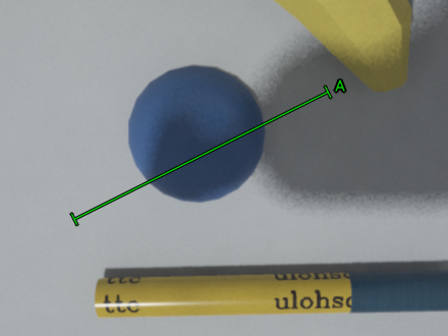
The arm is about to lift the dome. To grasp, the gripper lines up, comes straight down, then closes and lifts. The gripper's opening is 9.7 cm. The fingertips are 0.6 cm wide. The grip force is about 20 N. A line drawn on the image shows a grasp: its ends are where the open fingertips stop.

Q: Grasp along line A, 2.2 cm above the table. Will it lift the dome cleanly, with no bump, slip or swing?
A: No.
